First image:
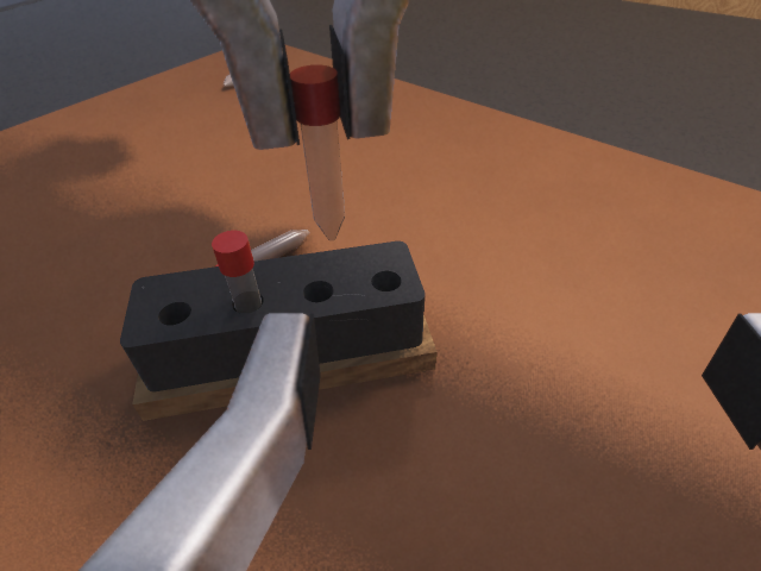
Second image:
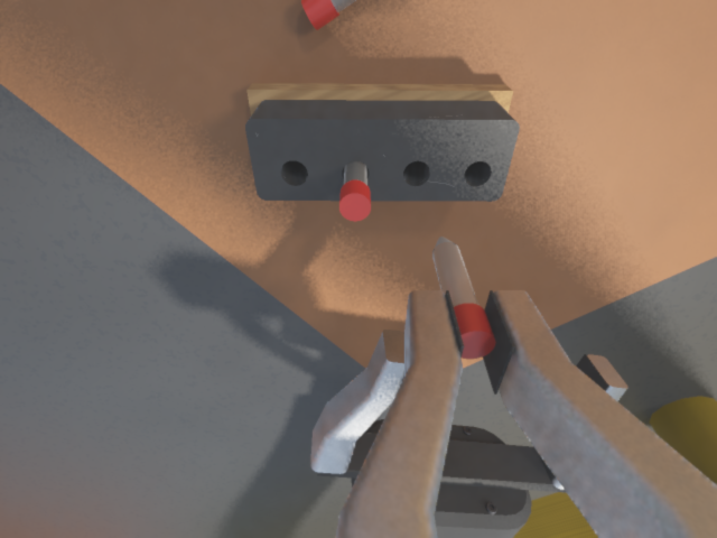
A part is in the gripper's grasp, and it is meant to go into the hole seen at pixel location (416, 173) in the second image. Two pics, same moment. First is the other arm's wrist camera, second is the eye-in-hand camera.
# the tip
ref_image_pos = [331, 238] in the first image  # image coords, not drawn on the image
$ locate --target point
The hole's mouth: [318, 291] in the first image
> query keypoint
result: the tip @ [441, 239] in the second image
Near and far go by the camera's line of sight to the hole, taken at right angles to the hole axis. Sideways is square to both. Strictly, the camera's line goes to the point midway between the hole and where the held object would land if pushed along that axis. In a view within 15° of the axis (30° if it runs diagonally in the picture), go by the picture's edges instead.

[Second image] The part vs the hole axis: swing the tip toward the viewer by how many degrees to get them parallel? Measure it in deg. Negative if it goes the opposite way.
0

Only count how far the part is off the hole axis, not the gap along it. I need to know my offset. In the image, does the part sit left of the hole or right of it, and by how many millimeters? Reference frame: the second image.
Right of it, 2.0 mm

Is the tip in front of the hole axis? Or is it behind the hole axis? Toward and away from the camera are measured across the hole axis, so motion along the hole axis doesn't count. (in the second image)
behind

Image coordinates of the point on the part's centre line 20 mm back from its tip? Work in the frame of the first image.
[324, 174]

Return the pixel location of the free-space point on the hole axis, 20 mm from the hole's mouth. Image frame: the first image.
[310, 243]

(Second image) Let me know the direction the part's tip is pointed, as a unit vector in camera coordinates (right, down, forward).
[0.00, -0.62, 0.78]

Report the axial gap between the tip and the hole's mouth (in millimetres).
28.2

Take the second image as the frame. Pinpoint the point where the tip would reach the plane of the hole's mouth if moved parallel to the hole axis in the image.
[429, 197]

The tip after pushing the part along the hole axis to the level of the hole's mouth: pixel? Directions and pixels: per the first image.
[339, 309]
